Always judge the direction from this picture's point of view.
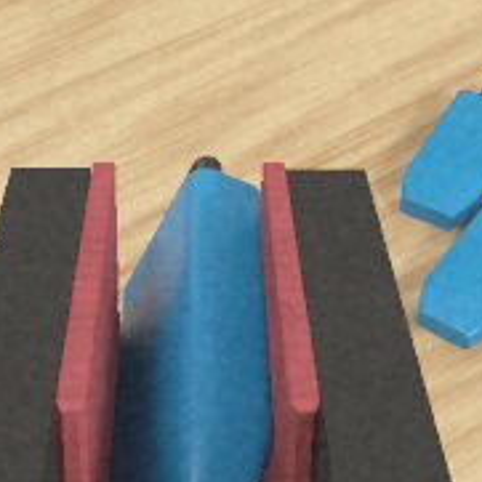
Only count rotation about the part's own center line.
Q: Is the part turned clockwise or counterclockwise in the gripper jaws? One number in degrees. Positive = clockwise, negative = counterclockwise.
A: 24.3
